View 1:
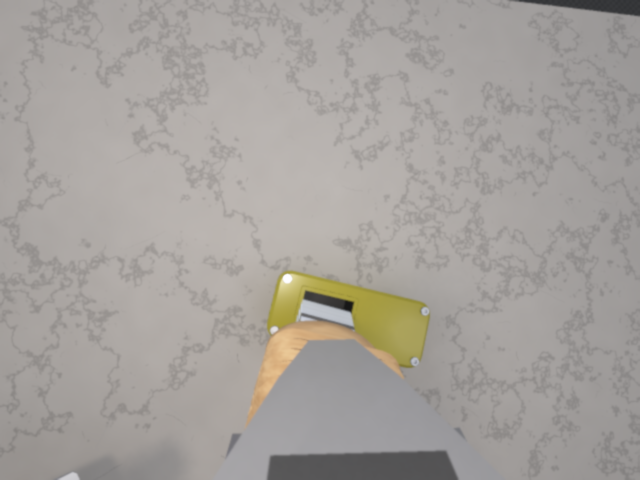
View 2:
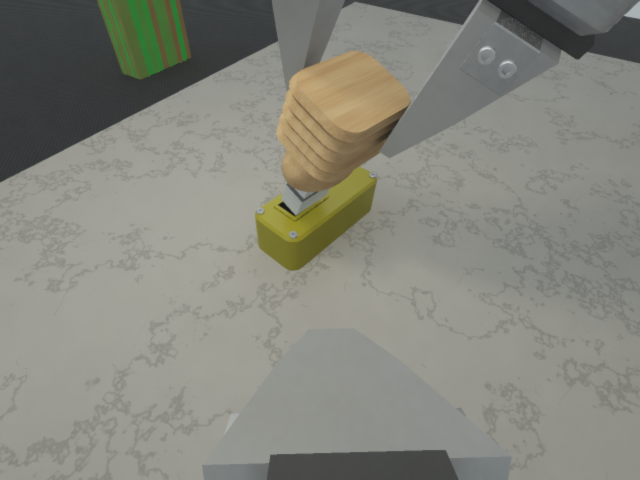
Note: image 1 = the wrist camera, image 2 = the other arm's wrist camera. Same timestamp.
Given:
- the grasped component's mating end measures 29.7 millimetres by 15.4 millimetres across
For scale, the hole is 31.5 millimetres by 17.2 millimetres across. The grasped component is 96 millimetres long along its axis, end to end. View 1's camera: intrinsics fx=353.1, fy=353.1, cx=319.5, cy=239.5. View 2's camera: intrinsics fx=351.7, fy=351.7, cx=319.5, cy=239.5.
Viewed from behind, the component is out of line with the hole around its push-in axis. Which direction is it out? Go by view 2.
Clockwise
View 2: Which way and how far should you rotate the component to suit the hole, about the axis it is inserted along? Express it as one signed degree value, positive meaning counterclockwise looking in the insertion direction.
+2°
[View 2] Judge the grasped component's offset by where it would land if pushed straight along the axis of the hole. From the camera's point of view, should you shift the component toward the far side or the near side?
The far side
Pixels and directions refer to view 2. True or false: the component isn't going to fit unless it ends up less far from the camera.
False
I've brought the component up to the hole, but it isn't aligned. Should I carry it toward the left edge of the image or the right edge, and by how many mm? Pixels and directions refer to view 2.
The left edge, 1.4 mm
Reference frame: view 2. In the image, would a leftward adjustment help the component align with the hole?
Yes
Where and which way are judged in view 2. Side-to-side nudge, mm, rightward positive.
-1.4 mm
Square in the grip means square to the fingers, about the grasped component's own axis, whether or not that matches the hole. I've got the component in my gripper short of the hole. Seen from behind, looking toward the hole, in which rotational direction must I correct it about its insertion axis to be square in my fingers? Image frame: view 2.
Counter-clockwise
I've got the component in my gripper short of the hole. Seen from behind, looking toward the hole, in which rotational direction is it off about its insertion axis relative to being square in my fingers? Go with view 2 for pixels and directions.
Clockwise
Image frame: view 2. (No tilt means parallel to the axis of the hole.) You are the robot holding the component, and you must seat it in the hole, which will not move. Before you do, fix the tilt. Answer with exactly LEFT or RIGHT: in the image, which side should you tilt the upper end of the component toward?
LEFT
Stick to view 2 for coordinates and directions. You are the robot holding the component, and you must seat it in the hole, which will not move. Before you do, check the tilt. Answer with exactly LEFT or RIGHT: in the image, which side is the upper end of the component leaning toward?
RIGHT
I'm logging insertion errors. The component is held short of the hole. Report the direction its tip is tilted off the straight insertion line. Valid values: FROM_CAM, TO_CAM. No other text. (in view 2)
FROM_CAM
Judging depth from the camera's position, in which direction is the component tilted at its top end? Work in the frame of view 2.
Toward the camera's position
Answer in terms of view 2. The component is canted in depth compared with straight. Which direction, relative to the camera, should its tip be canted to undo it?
Toward the camera
